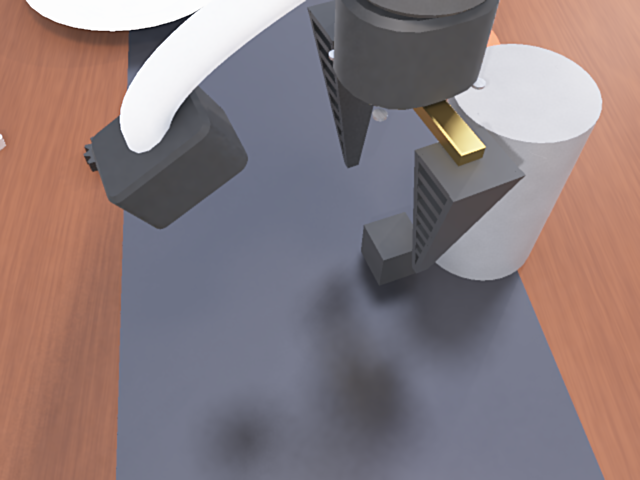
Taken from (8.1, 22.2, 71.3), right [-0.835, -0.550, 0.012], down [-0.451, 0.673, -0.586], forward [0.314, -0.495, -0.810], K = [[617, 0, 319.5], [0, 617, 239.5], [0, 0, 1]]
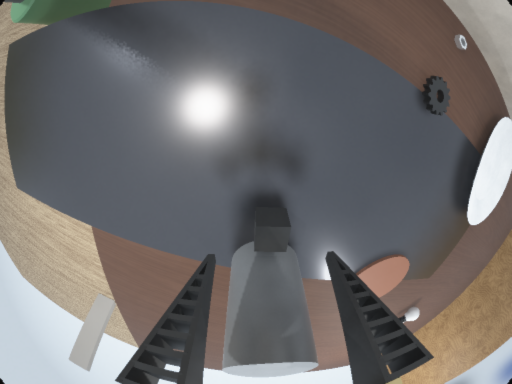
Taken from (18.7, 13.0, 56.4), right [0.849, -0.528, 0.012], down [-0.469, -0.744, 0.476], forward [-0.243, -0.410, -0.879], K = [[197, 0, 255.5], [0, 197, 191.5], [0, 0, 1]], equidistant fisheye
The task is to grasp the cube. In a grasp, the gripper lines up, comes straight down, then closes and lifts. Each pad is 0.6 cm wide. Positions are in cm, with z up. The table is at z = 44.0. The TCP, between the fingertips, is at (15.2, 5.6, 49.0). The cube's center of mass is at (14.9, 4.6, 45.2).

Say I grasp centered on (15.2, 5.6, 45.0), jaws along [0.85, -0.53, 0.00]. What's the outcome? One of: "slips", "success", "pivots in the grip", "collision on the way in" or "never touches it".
success
